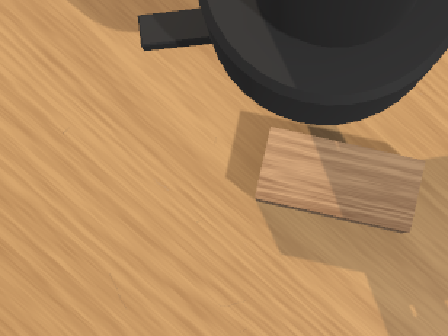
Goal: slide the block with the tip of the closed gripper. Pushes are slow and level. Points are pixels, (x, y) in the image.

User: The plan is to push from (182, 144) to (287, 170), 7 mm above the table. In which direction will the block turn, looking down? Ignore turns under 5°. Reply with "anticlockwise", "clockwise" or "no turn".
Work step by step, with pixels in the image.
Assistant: In the image, it goes mostly right.
The center of mass is at (337, 181).
The push's line passes through the center of mass.
Pushing right, through the center of mass, slides it with almost no turn.
Answer: no turn
